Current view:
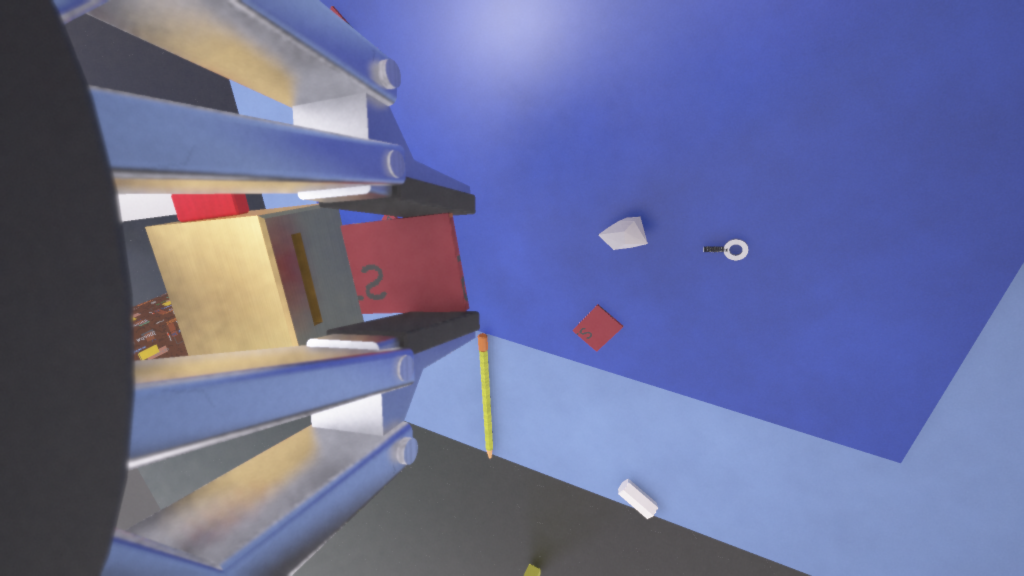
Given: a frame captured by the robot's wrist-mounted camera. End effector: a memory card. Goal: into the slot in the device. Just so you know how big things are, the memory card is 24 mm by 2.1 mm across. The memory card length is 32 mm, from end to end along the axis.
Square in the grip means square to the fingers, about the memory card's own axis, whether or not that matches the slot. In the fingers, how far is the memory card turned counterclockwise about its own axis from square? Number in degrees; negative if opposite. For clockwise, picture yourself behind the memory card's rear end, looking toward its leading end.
13

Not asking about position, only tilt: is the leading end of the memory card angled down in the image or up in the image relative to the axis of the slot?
Down

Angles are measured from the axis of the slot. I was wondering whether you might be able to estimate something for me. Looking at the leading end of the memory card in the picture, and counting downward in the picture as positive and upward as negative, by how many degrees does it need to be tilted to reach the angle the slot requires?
-2°

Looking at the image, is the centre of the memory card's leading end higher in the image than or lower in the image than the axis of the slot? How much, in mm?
Higher, 2.4 mm

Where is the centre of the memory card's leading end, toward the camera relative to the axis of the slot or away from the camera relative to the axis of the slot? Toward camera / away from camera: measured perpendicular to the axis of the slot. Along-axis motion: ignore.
Away

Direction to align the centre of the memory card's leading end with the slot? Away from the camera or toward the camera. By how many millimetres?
Toward, 5.4 mm

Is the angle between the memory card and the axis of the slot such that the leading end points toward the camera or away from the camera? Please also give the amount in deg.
Toward, 3 degrees

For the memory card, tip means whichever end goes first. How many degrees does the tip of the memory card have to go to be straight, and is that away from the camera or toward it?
3°, away from the camera
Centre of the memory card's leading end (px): x=353, y=270
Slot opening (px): x=307, y=279
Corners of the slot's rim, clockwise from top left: x=290, y=234, x=300, y=232, x=322, y=322, x=314, y=326
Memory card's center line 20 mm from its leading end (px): x=417, y=265
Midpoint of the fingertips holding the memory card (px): x=444, y=263
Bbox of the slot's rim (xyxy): [290, 232, 322, 326]
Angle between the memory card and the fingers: 88 degrees
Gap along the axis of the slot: 10.8 mm
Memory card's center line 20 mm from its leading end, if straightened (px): x=415, y=268
